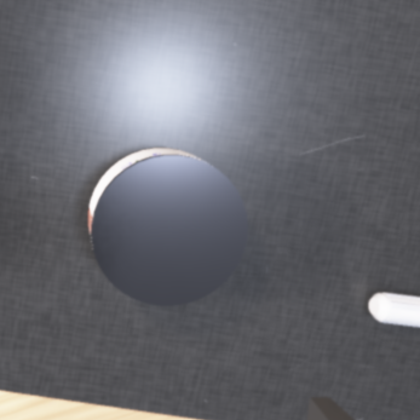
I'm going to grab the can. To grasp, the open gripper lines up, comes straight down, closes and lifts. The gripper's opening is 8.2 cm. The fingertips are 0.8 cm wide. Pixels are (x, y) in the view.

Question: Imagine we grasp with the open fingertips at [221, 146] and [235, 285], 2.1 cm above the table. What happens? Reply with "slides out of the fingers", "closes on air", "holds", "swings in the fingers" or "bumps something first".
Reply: slides out of the fingers
